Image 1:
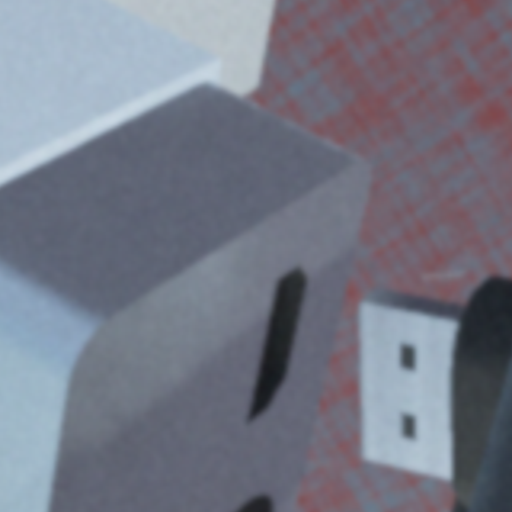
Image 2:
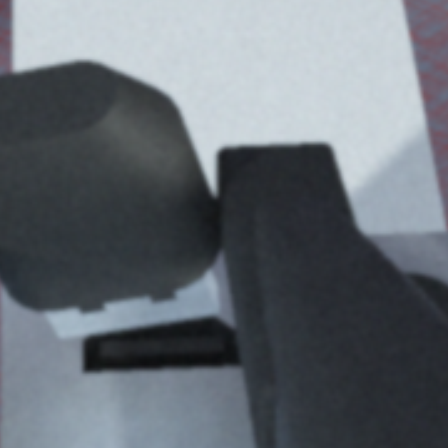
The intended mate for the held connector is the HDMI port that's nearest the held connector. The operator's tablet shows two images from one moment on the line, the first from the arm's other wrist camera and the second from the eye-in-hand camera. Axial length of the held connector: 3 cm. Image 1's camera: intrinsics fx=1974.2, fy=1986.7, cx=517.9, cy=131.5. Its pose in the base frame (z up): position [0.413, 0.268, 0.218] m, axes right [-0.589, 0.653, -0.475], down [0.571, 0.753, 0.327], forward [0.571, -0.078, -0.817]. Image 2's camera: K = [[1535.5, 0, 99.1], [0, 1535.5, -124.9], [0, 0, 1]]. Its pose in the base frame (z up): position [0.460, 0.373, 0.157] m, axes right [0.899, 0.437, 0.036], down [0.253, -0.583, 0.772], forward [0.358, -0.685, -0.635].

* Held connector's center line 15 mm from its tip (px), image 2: (92, 211)
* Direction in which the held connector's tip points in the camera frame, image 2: [0.26, 0.68, 0.68]
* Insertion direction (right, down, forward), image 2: [0.01, 0.63, 0.77]
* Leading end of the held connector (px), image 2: (138, 303)
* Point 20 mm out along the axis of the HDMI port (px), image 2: (166, 243)
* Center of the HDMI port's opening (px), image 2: (161, 343)
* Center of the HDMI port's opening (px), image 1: (279, 341)
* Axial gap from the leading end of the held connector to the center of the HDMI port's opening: 0.0085 m

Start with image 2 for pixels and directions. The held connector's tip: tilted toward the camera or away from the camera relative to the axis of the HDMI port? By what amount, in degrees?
5° toward
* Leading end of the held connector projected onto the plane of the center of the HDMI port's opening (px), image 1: (284, 319)
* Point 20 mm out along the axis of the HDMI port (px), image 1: (487, 457)
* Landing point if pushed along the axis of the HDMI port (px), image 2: (138, 343)
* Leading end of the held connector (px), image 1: (371, 367)

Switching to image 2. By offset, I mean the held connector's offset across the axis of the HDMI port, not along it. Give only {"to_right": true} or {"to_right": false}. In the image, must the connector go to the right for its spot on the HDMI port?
{"to_right": true}

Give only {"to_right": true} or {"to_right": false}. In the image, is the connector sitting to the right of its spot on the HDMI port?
{"to_right": false}

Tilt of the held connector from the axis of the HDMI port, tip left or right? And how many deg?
15° right

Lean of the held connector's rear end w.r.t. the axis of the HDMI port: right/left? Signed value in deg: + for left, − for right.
15

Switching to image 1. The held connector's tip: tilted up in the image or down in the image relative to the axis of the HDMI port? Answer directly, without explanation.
Down

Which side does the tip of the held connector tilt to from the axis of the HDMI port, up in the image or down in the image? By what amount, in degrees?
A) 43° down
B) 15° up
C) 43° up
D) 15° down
D

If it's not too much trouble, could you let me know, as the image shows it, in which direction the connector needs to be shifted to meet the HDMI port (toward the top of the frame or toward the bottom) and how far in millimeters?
Toward the bottom of the frame, 1.7 mm

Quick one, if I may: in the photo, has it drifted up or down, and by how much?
Up, 1.7 mm
